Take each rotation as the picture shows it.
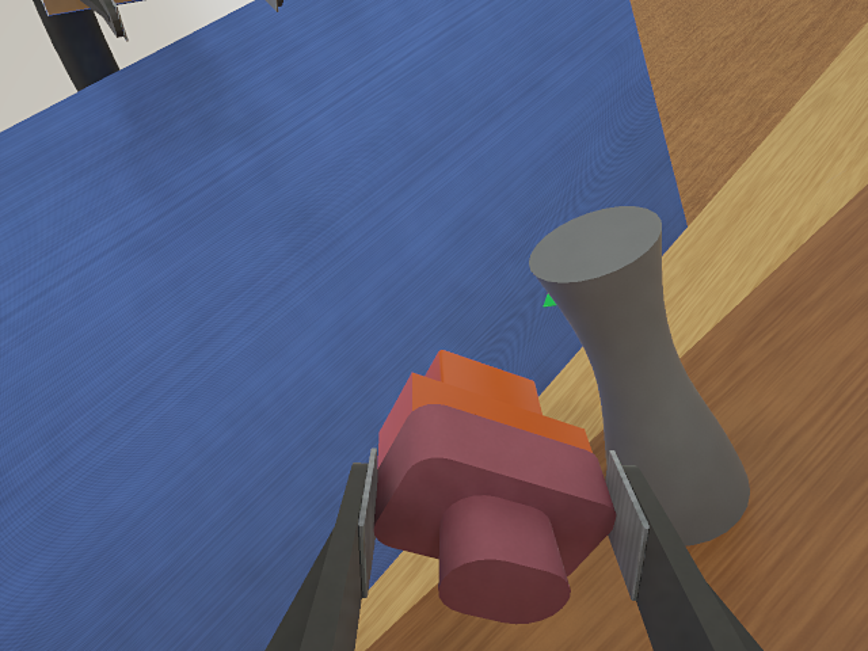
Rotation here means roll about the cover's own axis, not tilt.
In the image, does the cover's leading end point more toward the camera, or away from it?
away
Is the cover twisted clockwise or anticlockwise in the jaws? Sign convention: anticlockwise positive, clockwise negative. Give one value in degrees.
-24
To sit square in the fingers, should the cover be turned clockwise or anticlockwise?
anticlockwise
